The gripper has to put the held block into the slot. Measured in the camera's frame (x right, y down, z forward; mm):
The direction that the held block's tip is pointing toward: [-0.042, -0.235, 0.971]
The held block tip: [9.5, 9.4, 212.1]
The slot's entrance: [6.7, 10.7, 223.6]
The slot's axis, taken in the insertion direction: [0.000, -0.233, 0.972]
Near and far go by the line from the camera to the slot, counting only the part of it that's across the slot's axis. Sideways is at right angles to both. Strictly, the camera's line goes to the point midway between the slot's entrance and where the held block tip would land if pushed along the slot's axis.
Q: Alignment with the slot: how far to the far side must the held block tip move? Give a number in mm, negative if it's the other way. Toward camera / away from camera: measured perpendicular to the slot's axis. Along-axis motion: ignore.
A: 3.6
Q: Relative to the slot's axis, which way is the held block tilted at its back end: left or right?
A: Right
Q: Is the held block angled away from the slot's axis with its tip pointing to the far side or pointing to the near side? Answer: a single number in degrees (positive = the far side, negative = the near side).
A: 0
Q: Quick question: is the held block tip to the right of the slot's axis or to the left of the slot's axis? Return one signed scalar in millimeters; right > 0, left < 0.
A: 3.3
